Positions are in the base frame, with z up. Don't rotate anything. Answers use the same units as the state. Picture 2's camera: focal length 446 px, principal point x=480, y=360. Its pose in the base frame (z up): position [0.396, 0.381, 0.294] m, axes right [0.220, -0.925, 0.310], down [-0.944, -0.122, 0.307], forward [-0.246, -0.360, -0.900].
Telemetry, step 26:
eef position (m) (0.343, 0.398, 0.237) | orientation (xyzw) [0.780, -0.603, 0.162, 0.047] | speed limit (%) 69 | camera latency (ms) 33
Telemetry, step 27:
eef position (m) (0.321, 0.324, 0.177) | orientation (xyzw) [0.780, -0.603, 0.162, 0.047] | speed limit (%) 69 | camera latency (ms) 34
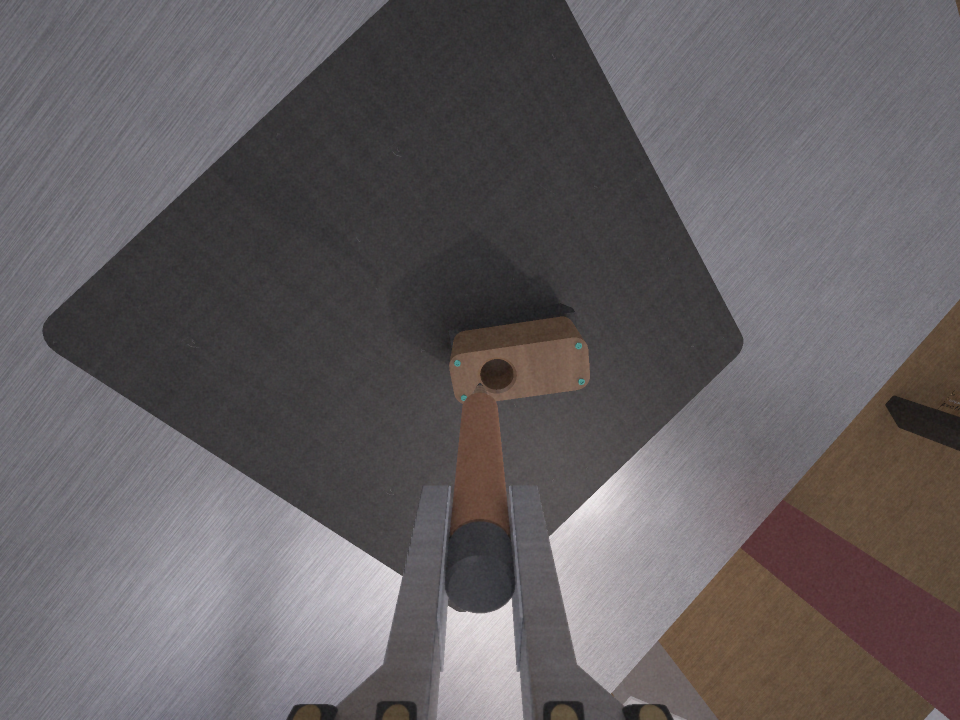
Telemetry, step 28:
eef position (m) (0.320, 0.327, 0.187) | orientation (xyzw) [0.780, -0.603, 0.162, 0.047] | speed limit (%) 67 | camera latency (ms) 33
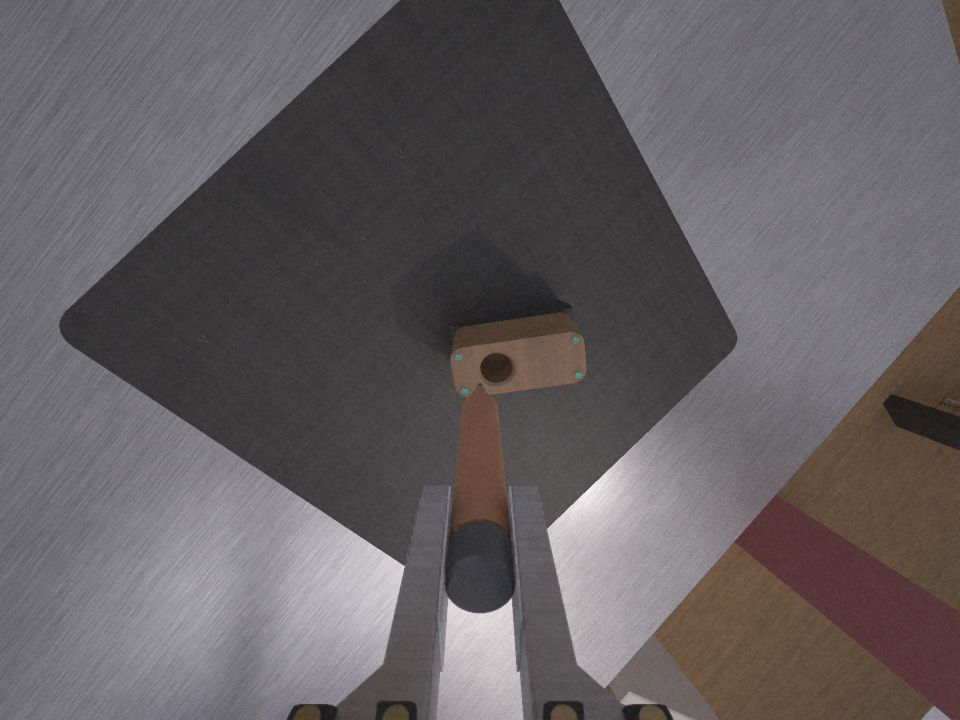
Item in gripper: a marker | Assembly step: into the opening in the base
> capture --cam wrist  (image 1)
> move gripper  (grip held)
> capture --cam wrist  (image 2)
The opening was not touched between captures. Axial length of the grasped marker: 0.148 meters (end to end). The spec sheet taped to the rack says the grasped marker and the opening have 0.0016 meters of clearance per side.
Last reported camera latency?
33 ms
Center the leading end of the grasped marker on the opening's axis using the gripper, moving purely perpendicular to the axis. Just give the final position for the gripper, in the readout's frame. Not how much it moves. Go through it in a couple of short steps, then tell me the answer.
Now at (0.320, 0.327, 0.187)
Move by (-0.001, -0.010, 0.003)
x: 0.320 - 0.001 = 0.319
y: 0.327 - 0.010 = 0.317
z: 0.187 + 0.003 = 0.190
Final answer: (0.319, 0.317, 0.190)
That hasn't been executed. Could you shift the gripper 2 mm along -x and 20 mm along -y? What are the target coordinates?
(0.318, 0.307, 0.187)
